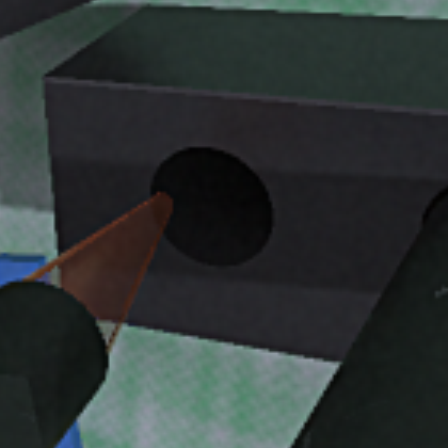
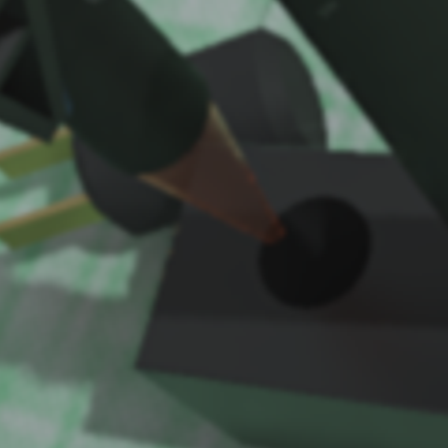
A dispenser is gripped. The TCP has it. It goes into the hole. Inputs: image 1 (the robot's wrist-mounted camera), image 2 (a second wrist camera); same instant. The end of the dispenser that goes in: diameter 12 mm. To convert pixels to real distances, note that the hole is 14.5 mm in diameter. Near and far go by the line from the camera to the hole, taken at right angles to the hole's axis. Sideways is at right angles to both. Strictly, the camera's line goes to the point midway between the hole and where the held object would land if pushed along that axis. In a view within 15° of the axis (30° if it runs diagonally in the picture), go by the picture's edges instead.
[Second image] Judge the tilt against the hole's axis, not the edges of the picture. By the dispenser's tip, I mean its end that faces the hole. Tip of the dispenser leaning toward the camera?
No

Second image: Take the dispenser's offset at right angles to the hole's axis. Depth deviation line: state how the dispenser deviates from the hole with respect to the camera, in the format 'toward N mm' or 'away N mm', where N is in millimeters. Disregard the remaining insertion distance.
away 4.2 mm

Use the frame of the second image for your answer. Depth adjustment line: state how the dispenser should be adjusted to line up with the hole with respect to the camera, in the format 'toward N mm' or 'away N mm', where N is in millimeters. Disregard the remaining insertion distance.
toward 4.2 mm
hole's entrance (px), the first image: (210, 207)
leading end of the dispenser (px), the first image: (163, 203)
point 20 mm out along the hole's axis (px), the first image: (139, 283)
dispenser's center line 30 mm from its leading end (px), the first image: (51, 333)
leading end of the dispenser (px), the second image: (273, 234)
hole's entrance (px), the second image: (314, 251)
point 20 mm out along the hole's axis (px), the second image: (243, 177)
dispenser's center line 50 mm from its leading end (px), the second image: (62, 29)
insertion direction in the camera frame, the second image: [0.43, 0.47, 0.77]
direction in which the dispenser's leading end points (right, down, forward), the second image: [0.41, 0.44, 0.80]
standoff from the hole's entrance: 2.3 mm
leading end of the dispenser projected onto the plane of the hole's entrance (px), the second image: (281, 241)
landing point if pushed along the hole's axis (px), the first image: (171, 195)
